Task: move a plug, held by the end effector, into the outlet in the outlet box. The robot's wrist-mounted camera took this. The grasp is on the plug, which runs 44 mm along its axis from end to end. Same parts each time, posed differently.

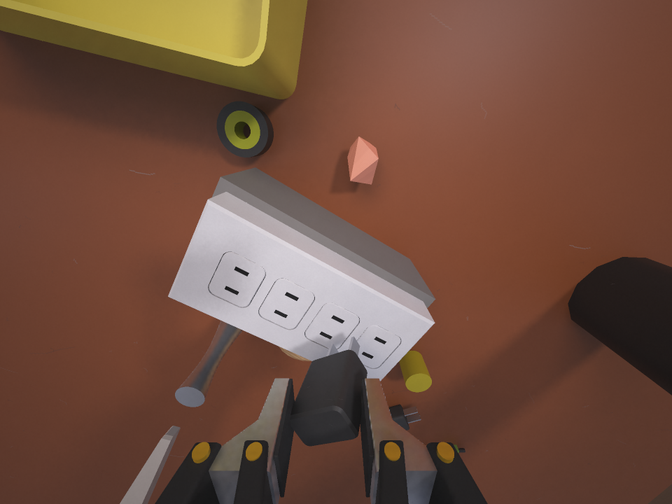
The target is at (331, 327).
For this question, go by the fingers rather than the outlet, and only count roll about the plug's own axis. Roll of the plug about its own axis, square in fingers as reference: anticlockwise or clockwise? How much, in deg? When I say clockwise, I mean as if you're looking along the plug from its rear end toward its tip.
Anticlockwise, 31°
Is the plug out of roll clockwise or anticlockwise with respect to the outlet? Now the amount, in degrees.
Clockwise, 28°
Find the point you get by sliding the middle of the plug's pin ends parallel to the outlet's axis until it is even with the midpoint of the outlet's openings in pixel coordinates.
(344, 333)

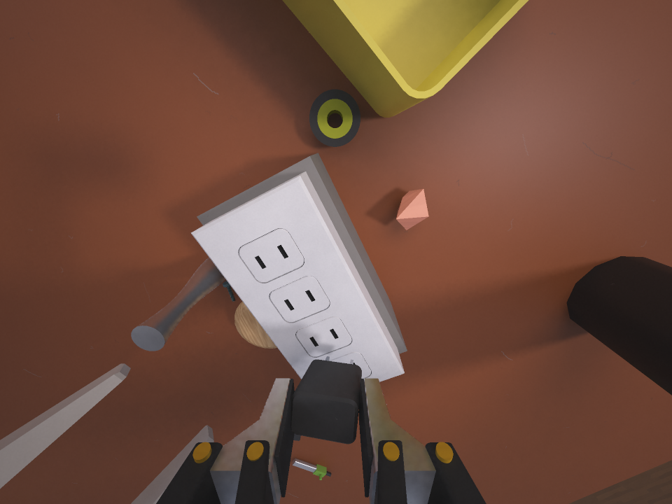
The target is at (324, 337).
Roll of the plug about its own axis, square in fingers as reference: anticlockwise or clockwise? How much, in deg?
Clockwise, 4°
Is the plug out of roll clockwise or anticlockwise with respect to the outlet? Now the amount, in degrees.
Clockwise, 29°
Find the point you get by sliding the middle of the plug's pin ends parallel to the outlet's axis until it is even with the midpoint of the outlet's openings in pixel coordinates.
(339, 346)

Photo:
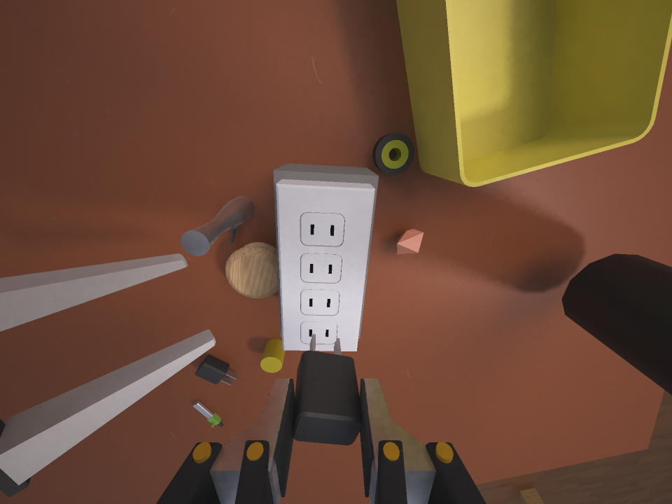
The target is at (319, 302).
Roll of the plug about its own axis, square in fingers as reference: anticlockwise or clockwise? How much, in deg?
Clockwise, 16°
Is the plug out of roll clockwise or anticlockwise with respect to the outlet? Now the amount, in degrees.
Clockwise, 13°
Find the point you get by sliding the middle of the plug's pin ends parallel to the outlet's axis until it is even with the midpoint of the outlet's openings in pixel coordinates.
(325, 287)

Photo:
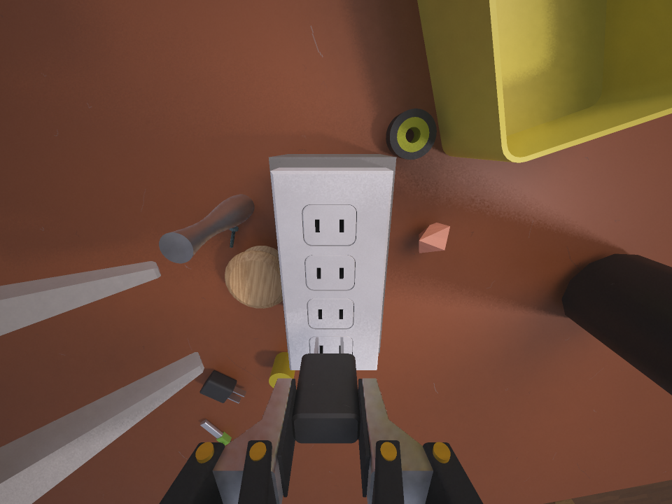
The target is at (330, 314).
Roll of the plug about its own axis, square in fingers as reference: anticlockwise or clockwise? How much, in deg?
0°
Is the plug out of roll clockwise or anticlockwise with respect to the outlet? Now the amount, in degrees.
0°
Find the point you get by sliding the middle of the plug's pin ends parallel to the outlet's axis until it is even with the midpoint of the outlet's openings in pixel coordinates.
(330, 314)

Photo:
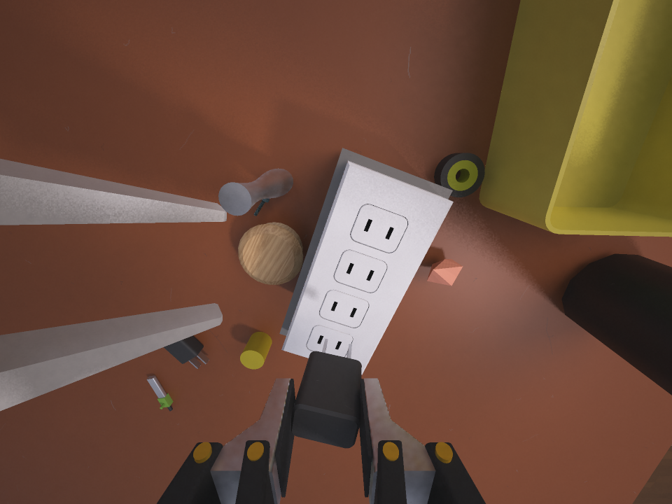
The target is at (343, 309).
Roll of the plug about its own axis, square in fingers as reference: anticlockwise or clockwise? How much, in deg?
Clockwise, 10°
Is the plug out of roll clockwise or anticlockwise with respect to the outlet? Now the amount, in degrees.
Anticlockwise, 10°
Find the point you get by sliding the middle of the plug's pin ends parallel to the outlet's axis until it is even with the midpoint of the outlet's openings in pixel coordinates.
(339, 313)

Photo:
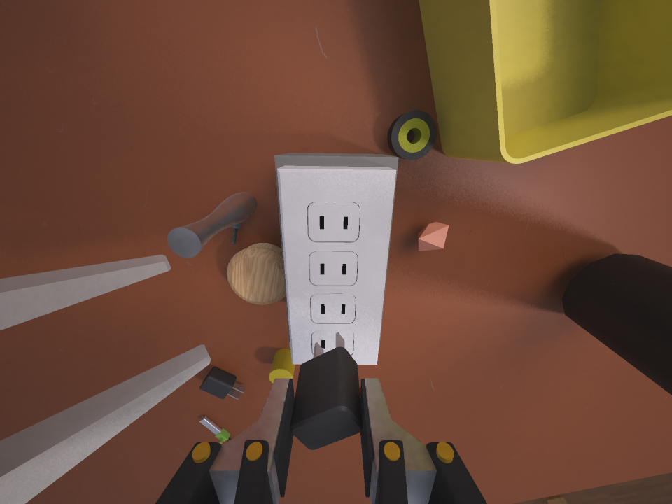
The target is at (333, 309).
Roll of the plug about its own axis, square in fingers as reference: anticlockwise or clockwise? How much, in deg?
Anticlockwise, 31°
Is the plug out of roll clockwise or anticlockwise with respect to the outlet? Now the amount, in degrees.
Anticlockwise, 32°
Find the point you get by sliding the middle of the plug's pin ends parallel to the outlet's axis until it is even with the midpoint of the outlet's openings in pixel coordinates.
(330, 309)

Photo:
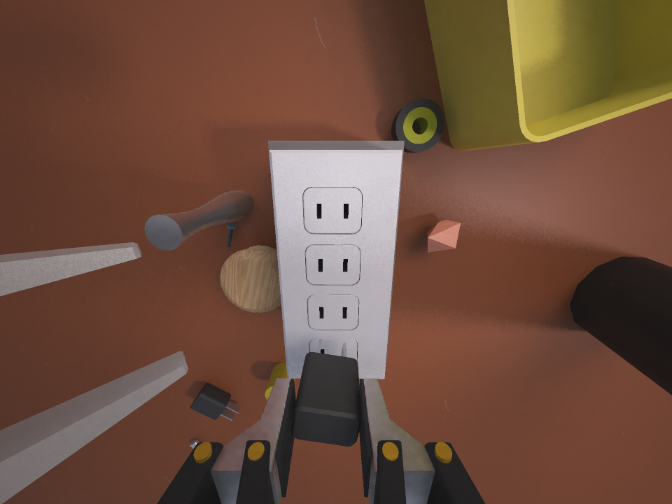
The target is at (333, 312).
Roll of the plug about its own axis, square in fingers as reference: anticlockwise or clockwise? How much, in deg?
Clockwise, 9°
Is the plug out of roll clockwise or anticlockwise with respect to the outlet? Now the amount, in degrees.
Clockwise, 9°
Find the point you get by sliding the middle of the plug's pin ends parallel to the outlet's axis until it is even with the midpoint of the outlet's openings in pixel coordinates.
(332, 332)
